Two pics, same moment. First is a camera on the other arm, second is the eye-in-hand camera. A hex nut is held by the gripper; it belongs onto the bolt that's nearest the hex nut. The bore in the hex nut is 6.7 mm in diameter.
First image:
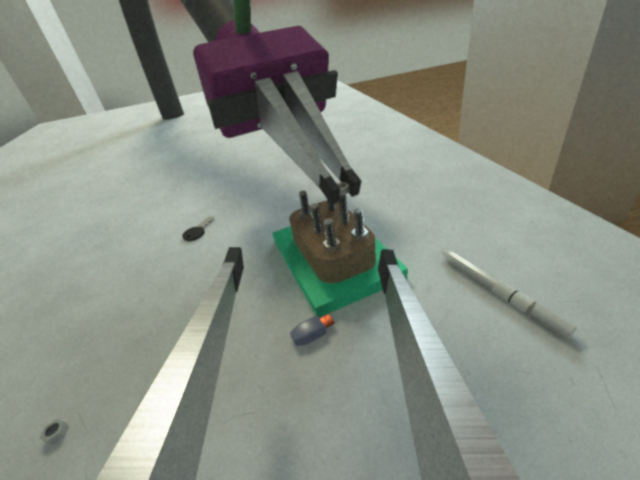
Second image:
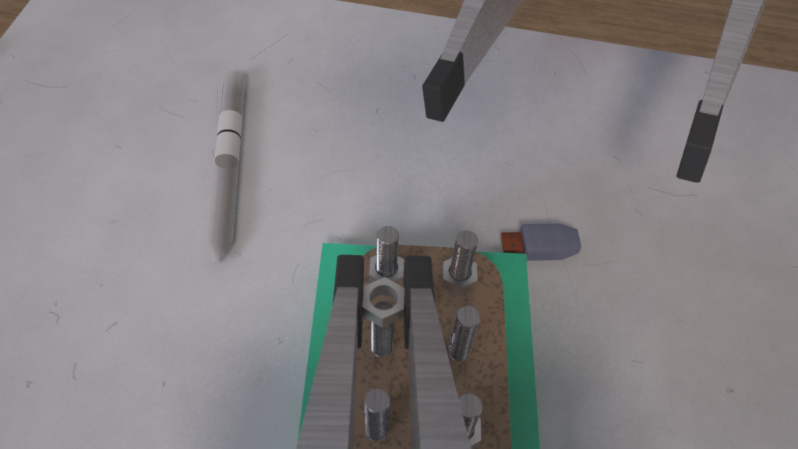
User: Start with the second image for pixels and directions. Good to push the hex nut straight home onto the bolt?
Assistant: Yes. It's lined up and straight, so slide it straight on.
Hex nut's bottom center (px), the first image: [341, 192]
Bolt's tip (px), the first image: [342, 196]
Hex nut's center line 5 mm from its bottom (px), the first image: [340, 185]
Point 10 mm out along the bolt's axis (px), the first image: [340, 183]
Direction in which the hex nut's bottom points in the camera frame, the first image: [0.13, 0.80, 0.58]
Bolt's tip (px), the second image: [383, 311]
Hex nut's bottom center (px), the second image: [383, 307]
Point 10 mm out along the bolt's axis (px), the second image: [383, 291]
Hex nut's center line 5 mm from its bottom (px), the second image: [383, 297]
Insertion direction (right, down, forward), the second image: [-0.03, 0.56, 0.83]
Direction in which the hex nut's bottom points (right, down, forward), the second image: [-0.03, 0.56, 0.83]
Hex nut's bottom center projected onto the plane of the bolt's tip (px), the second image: [383, 312]
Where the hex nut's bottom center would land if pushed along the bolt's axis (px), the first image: [341, 195]
